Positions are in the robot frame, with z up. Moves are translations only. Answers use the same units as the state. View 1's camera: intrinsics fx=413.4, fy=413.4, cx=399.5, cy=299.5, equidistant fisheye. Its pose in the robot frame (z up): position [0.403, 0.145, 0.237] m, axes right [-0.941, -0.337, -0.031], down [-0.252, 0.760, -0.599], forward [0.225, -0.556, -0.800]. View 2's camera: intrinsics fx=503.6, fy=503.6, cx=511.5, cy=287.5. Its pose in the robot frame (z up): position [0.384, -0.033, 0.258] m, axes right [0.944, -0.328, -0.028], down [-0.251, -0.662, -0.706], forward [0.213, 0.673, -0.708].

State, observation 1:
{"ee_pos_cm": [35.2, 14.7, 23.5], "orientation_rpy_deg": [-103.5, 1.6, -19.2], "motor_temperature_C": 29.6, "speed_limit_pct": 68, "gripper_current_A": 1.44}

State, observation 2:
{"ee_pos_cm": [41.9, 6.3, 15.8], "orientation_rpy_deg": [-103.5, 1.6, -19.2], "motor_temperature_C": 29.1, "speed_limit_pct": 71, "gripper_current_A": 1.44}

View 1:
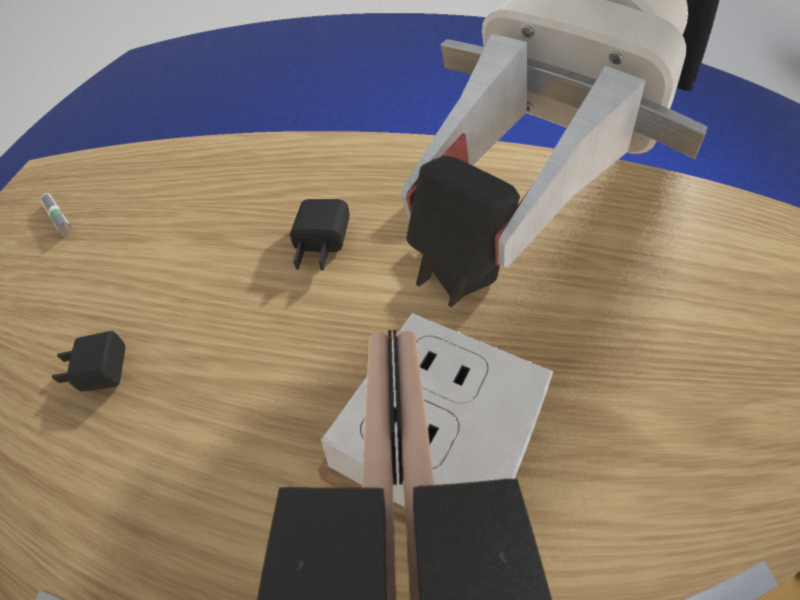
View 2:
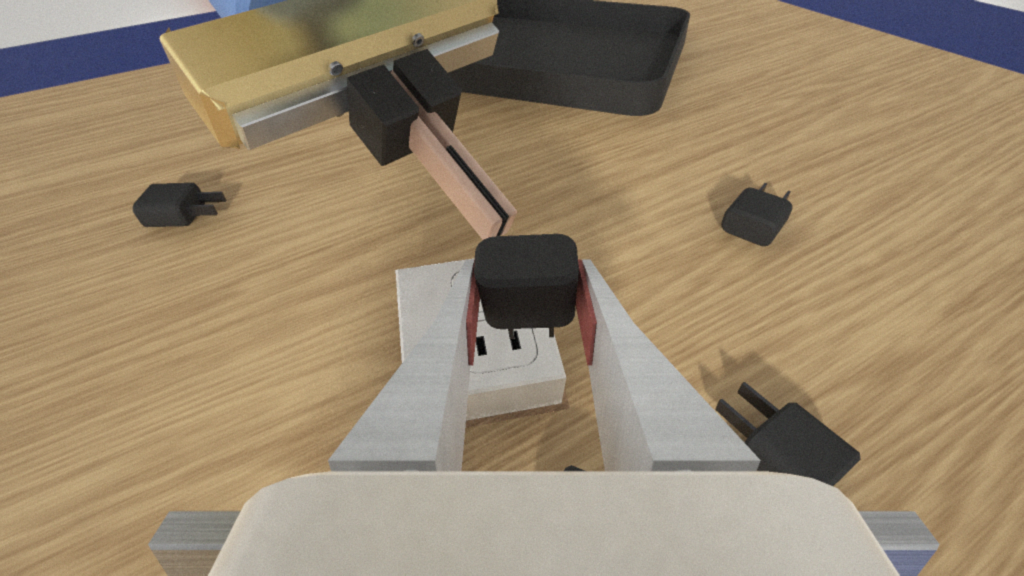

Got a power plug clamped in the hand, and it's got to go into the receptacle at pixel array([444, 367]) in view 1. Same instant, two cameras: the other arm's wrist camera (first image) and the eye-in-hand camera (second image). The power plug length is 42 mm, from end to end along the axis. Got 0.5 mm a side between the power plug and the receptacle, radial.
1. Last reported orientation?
[-103.5, 1.6, -19.2]
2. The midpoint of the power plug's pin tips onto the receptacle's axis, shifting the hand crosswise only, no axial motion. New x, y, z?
[41.1, 7.4, 16.0]
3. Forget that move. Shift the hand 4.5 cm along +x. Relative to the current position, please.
[4.5, 0.0, 0.0]
